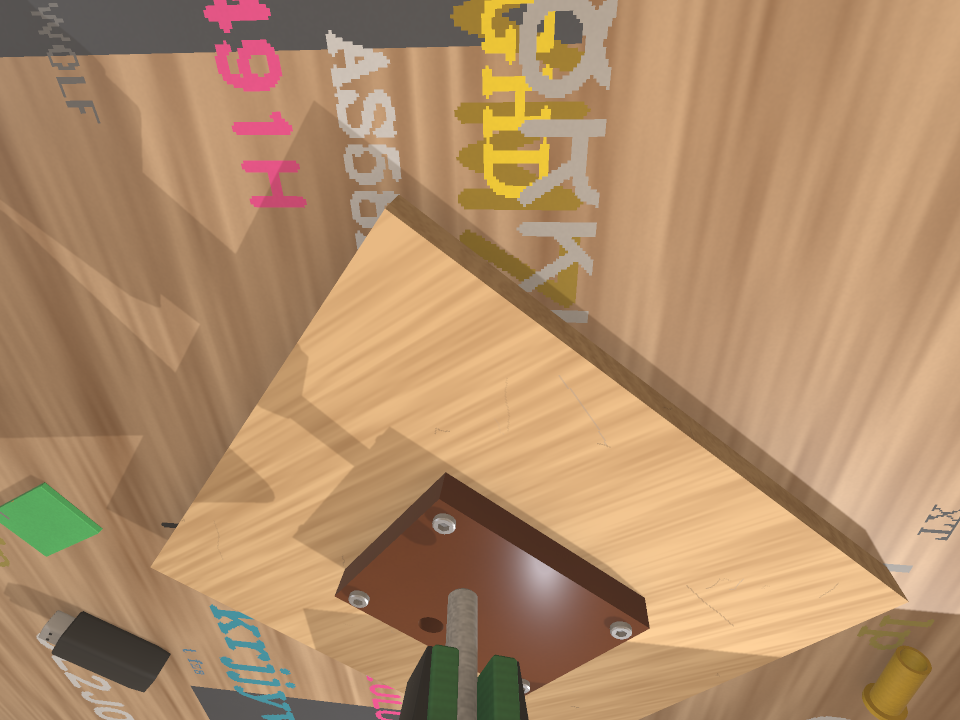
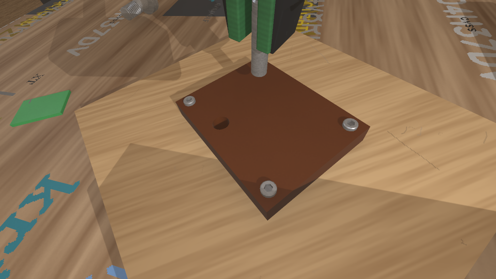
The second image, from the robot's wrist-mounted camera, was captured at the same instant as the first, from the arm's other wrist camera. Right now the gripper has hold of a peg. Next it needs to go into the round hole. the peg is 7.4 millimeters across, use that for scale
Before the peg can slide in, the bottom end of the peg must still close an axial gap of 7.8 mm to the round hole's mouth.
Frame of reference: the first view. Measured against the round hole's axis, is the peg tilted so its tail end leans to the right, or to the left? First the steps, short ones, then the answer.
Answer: Tip at (462, 595)
20 mm back along its center line: (460, 679)
If it were straight, that would be at (449, 676)
The difference has a component of 11.1 px to the right
At about 4.54 px/mm, that's 11.1 / 4.54 = 2.4 mm
Its tail end leans asin(2.4 / 20) = 7° that way, so its tip points to the left
Final answer: right
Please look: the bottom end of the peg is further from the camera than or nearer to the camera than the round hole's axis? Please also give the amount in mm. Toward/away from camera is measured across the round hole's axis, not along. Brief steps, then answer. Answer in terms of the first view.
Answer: The first view: tip at (462, 595), round hole at (430, 625)
The second view: tip at (258, 72), round hole at (220, 123)
Let g be the gap along the axis, d the offset away from the first view's camera, and s the offset to the right in the first view
s ≈ 7.1 mm
In the first view it looks -8.1 mm out along the axis: 0.86 g + 0.51 d - 0.01 s = -8.1
In the second view it looks 17.6 mm out along the axis: 0.68 g - 0.55 d - 0.48 s = 17.6
Solving: g = 7.7 mm, d = -28.7 mm
Final answer: 28.7 mm nearer
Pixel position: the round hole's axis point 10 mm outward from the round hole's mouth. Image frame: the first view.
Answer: (423, 659)
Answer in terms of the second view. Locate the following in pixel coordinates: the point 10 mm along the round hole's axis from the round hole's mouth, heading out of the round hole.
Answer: (215, 106)
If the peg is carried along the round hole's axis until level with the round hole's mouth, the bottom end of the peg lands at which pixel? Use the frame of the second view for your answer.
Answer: (259, 85)
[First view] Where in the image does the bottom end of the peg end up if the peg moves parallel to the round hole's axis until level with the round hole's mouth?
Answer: (467, 568)
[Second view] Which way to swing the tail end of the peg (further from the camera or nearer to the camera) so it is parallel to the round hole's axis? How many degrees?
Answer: 5° further
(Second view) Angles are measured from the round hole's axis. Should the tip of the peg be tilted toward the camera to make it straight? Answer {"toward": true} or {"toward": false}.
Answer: {"toward": true}
